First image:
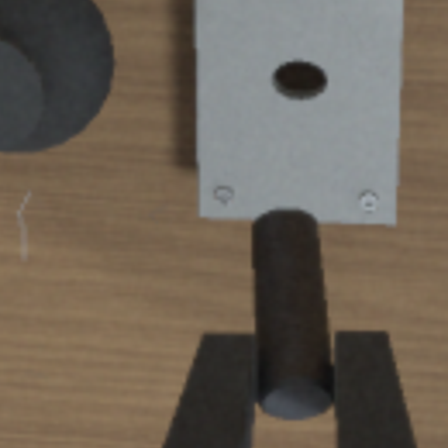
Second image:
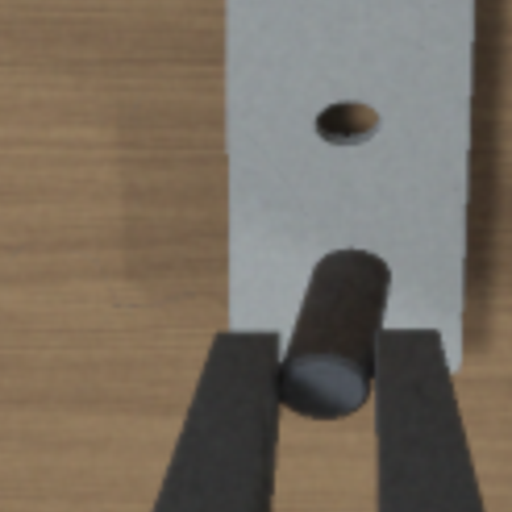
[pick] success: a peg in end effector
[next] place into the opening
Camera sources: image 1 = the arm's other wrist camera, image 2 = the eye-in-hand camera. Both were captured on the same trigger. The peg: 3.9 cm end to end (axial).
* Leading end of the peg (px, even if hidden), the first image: (284, 225)
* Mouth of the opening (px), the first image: (299, 80)
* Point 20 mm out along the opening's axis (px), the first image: (290, 118)
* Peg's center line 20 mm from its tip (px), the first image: (290, 308)
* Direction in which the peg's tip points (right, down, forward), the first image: [-0.08, -0.48, 0.87]
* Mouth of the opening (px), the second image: (348, 124)
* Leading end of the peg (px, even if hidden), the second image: (351, 274)
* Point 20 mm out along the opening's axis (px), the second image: (354, 177)
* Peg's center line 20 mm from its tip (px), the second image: (338, 328)
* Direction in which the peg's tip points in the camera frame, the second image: [0.06, -0.14, 0.99]
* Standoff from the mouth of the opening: 56.4 mm
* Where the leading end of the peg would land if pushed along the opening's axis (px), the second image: (335, 106)
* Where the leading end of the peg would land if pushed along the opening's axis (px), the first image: (310, 96)
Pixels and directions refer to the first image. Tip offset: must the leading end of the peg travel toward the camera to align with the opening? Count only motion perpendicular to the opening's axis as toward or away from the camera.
Yes
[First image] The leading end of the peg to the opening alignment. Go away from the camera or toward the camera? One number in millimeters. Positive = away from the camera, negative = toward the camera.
-2.8
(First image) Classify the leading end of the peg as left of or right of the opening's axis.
Right
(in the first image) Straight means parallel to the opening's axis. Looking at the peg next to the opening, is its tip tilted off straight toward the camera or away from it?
Its tip is tilted off toward the camera.
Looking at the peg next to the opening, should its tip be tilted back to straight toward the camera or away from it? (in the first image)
Its tip should be tilted back away from the camera.
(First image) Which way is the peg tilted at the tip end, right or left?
Left
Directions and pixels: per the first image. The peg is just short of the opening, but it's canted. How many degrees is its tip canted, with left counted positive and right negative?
+9°
